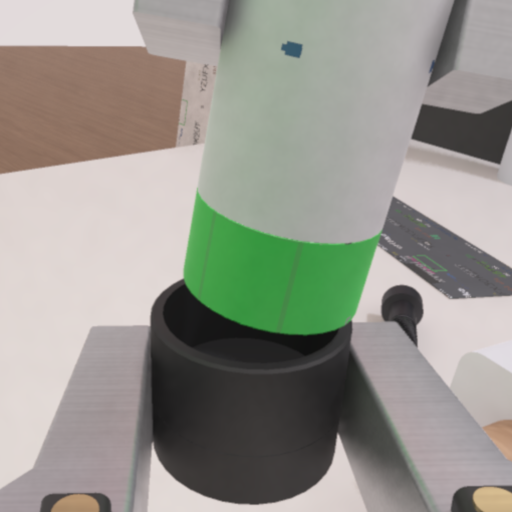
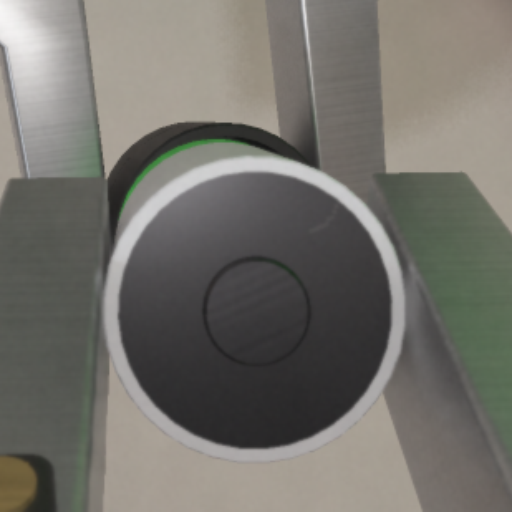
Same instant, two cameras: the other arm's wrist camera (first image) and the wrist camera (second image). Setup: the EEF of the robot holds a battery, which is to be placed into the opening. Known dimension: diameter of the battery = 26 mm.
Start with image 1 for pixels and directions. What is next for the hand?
Swing the battery's back end 8° left, pivoting on its tip. Move the battery 2.5 mm left. Then slide it straight in.
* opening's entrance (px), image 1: (250, 311)
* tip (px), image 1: (269, 286)
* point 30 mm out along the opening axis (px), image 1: (262, 115)
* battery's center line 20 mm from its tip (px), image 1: (300, 158)
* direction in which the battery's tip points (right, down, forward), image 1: [-0.16, 0.88, 0.44]
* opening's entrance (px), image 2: (226, 234)
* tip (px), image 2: (215, 238)
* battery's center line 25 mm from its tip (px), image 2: (231, 266)
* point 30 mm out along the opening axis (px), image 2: (286, 265)
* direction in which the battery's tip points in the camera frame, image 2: [-0.03, 0.05, 1.00]
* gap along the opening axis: 4.6 mm
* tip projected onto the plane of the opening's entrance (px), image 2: (208, 234)
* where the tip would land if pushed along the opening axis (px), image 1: (267, 313)
